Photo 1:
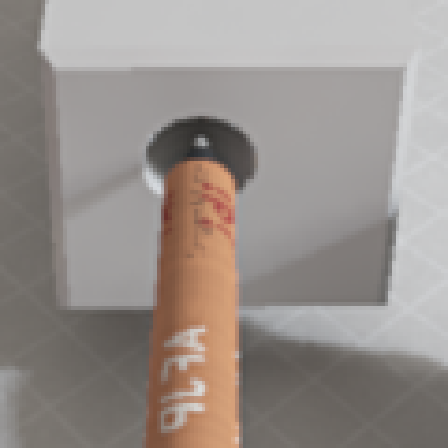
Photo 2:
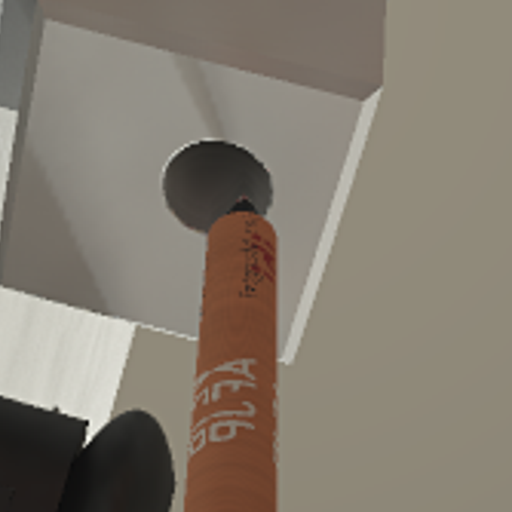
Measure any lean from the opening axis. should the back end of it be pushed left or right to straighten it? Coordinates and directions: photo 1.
right

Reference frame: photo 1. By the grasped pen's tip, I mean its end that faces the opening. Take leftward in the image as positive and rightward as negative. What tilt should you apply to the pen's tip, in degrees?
2.5°

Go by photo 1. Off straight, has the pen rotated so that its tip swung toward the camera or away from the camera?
Away from the camera

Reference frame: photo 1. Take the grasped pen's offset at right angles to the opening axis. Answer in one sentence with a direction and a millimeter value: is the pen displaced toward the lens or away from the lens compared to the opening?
It is displaced 3.3 mm toward the lens.
